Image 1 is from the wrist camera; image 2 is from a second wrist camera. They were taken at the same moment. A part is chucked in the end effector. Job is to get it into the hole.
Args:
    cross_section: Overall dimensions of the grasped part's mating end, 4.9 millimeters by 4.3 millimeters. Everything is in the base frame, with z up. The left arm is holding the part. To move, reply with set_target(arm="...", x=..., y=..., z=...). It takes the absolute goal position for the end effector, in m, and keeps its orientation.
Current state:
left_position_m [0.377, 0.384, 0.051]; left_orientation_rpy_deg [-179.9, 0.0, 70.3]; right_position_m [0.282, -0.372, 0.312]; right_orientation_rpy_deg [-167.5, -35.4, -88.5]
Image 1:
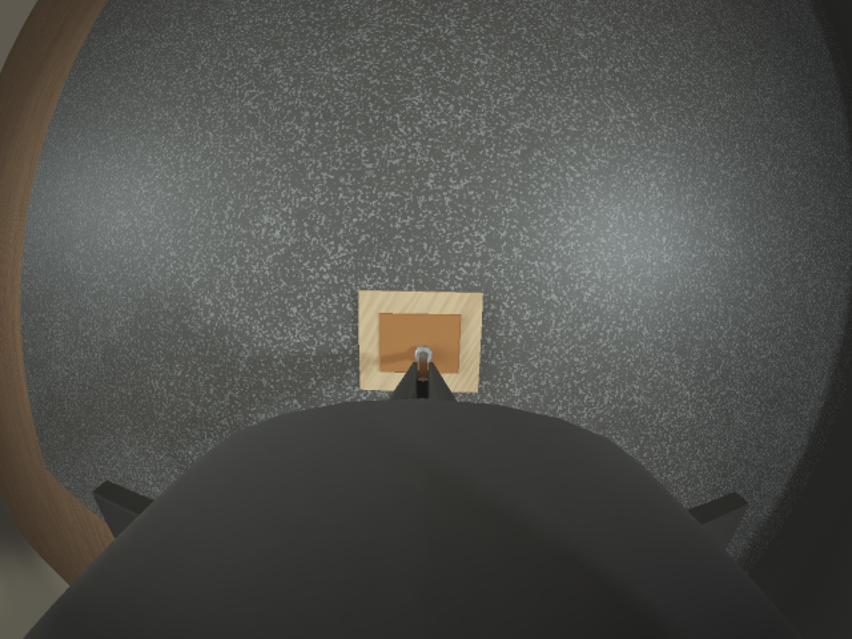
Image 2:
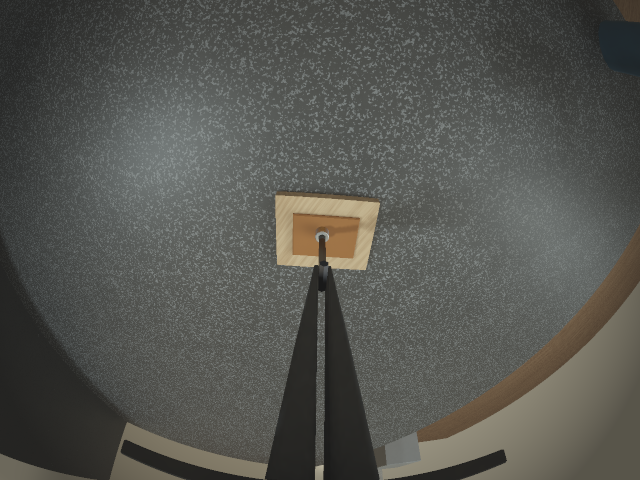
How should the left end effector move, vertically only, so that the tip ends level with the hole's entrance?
set_target(arm="left", x=0.377, y=0.384, z=0.047)
